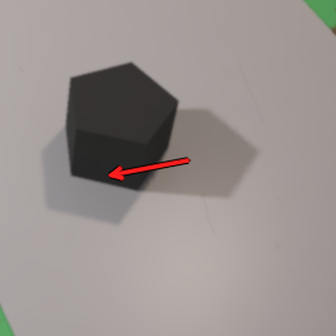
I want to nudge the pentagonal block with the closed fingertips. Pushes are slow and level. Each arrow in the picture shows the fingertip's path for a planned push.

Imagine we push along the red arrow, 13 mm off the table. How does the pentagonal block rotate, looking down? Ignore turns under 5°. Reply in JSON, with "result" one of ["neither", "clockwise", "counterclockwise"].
{"result": "clockwise"}
